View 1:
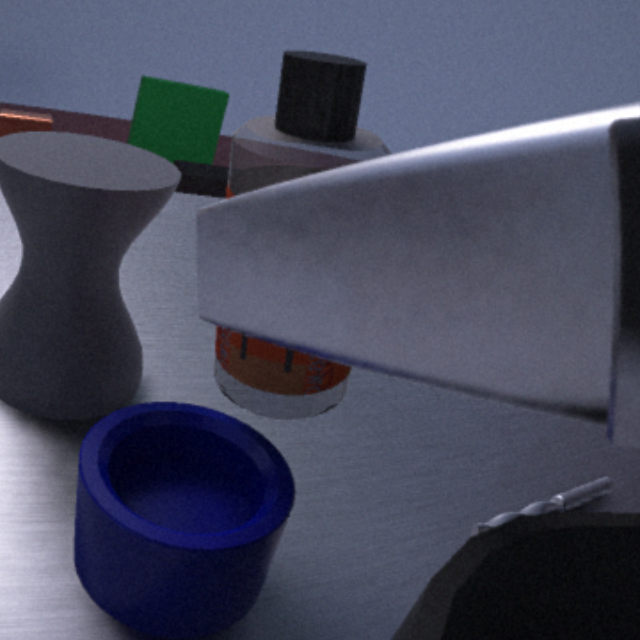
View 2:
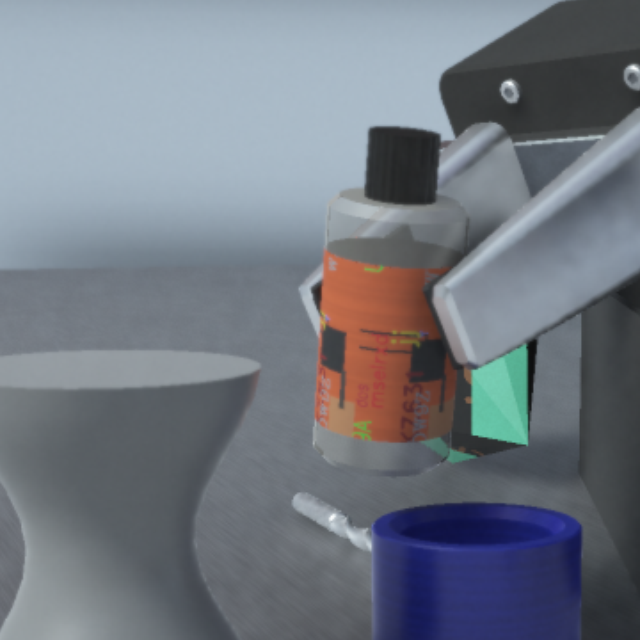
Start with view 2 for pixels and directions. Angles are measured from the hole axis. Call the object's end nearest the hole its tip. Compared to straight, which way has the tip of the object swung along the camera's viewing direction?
Away from the camera
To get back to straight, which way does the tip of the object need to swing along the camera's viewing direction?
Toward the camera
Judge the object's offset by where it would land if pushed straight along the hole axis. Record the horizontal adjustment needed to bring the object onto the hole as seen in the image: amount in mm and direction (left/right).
18.0 mm right
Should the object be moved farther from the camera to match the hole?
No
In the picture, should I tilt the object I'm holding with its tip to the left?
No
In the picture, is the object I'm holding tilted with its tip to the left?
Yes
